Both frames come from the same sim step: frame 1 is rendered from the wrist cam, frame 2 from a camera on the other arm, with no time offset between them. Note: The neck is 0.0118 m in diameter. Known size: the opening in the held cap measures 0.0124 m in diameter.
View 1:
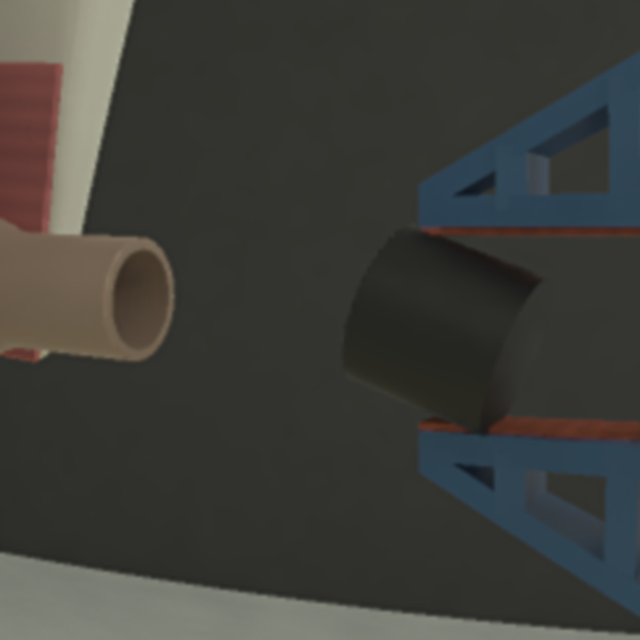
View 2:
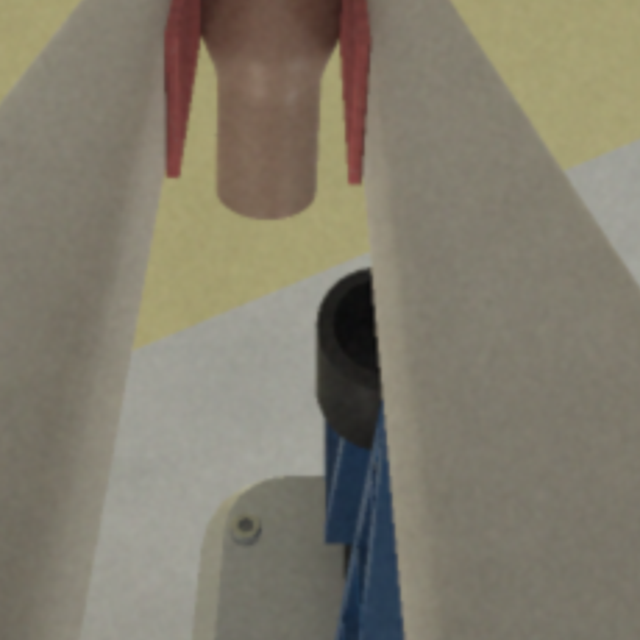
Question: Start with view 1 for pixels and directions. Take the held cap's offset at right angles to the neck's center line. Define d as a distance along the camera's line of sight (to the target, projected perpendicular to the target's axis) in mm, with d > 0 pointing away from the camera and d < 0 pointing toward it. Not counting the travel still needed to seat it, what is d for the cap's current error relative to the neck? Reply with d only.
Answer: 15
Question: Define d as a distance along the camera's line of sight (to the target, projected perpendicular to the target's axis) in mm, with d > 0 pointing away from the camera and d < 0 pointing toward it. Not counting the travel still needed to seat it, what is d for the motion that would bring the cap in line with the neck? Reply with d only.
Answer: -15
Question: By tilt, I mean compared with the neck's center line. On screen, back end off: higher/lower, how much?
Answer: Lower, 18.0°
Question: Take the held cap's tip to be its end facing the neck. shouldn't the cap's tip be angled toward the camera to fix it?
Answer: no
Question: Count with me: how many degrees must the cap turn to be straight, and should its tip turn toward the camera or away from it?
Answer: 3.3 degrees, away from the camera.
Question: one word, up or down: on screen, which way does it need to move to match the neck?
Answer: down
